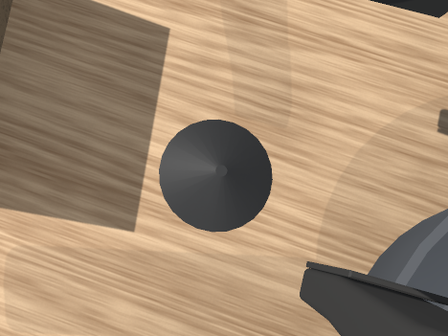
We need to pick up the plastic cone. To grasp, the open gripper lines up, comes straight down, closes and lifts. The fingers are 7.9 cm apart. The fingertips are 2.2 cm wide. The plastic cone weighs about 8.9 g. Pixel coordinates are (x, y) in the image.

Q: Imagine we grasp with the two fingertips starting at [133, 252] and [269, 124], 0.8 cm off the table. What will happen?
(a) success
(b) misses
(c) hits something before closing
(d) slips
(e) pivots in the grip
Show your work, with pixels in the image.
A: Way in: clear.
The fingers overlap it by 0.6 cm from their tips.
They meet a corner or a slope.
That's too steep for friction to hold.
Answer: d
